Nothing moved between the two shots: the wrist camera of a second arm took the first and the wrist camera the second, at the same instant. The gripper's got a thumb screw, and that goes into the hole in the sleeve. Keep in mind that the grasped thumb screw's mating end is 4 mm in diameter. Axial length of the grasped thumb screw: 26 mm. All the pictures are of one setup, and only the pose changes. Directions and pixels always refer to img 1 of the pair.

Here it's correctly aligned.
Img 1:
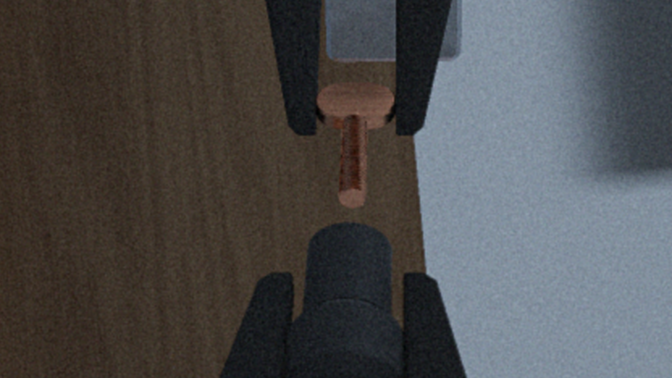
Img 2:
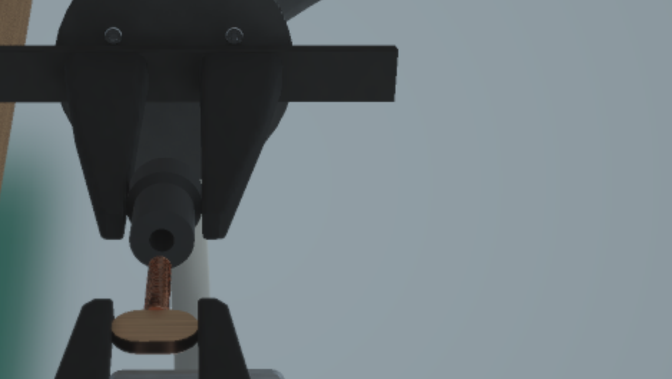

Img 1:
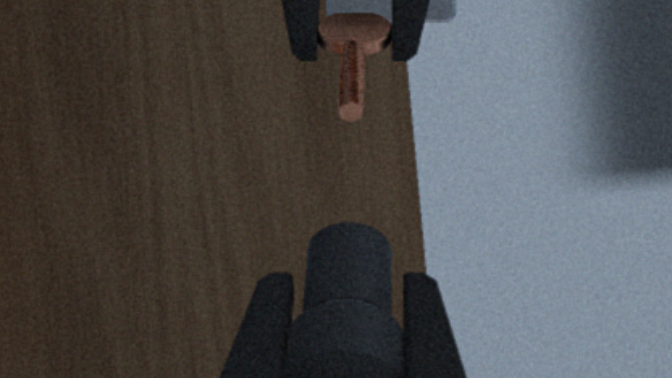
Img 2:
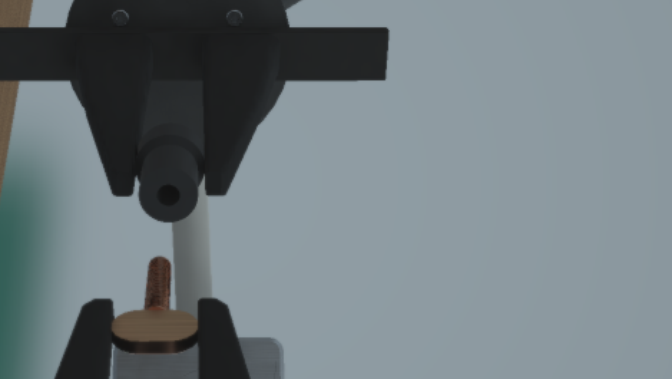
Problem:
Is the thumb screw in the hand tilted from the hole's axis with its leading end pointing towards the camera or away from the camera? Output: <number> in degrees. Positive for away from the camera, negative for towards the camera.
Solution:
0
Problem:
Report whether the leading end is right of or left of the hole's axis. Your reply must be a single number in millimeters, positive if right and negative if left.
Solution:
-0.8
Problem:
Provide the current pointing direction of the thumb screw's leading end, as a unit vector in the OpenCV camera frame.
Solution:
[0.00, 0.65, -0.76]

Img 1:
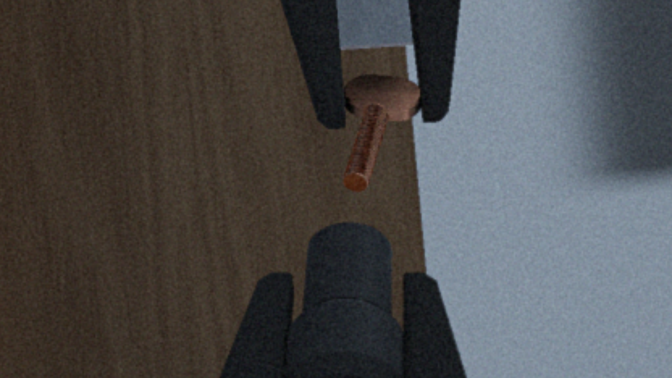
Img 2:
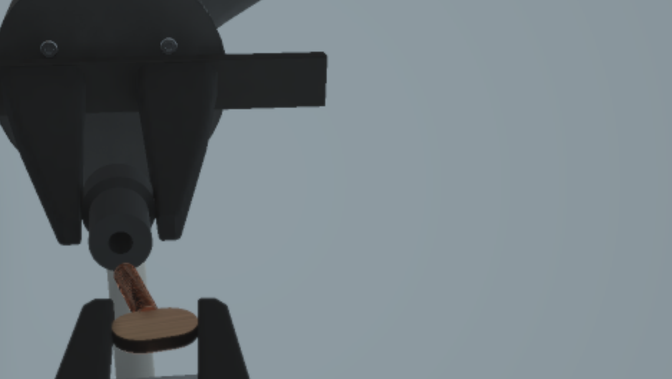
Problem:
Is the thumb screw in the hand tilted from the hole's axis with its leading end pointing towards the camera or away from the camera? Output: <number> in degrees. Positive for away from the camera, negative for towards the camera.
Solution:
-1
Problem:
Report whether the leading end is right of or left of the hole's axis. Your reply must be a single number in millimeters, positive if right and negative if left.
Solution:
0.4
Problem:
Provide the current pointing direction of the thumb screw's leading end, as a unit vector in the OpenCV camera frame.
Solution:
[-0.18, 0.61, -0.77]

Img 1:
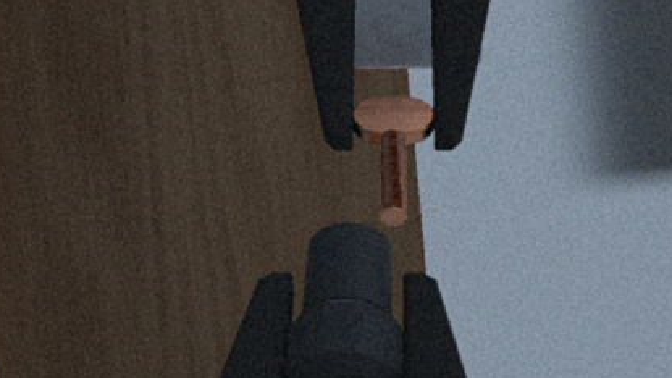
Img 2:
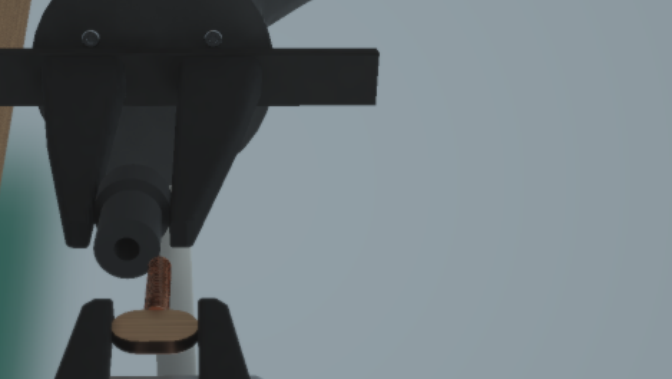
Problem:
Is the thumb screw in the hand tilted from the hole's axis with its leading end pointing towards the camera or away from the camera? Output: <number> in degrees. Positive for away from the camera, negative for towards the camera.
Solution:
0
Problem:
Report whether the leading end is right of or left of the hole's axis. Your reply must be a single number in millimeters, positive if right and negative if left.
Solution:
6.0
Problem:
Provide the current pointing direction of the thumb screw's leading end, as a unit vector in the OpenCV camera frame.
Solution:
[0.00, 0.65, -0.76]

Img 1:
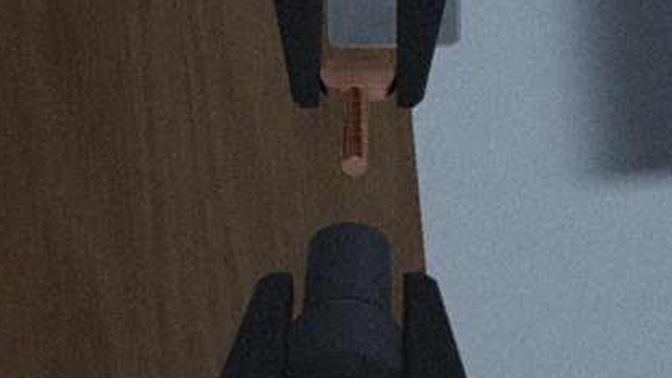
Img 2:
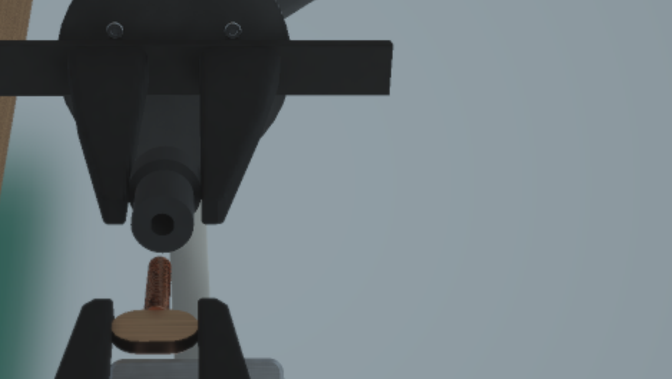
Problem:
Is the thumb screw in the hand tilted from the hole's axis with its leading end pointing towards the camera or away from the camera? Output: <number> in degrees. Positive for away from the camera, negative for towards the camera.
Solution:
0
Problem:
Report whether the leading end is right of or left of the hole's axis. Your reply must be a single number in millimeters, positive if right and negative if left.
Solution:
0.1
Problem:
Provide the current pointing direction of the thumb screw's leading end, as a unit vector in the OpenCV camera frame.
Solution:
[0.00, 0.65, -0.76]

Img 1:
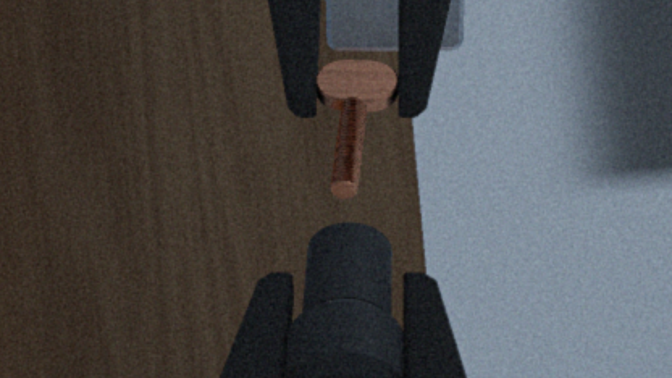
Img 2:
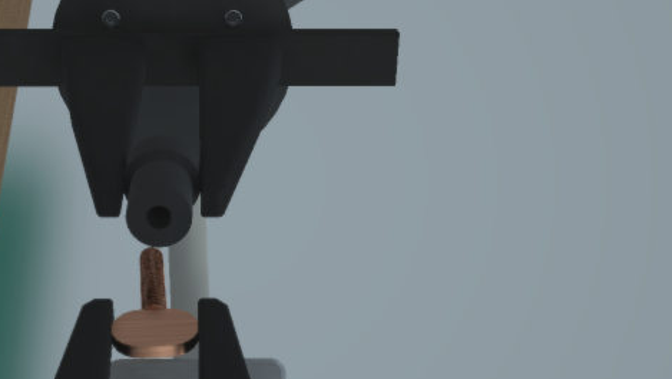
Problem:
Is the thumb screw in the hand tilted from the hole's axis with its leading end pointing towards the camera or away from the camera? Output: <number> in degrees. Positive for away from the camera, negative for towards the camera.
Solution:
6
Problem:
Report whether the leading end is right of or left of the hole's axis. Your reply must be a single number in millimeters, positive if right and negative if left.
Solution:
-1.2
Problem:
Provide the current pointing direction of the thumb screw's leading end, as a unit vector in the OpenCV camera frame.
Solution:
[-0.07, 0.72, -0.69]
